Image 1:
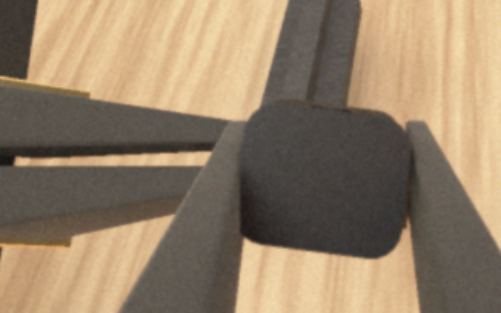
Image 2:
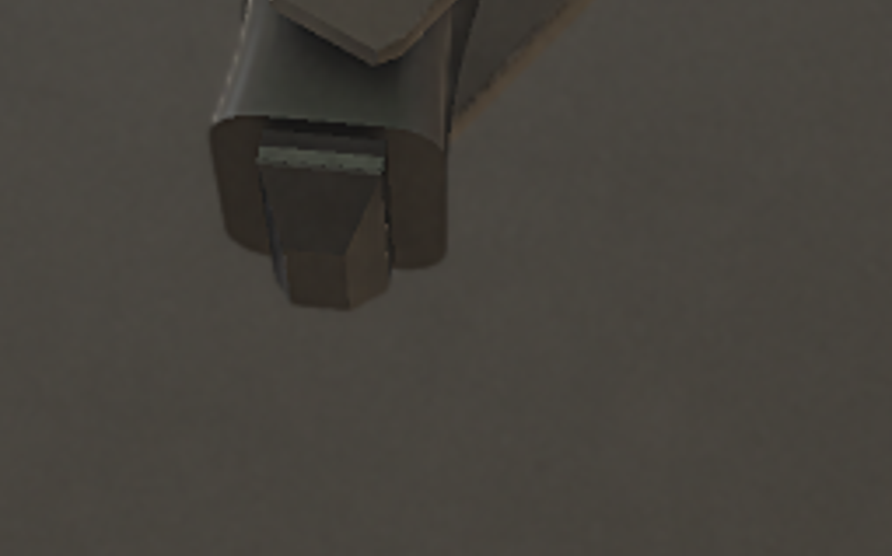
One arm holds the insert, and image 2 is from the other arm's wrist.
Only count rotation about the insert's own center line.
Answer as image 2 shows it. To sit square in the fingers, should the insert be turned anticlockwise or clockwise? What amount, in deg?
clockwise, 7°

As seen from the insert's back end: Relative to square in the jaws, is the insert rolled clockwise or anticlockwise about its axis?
clockwise

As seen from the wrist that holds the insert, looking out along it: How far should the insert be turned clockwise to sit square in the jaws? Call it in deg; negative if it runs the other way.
-7
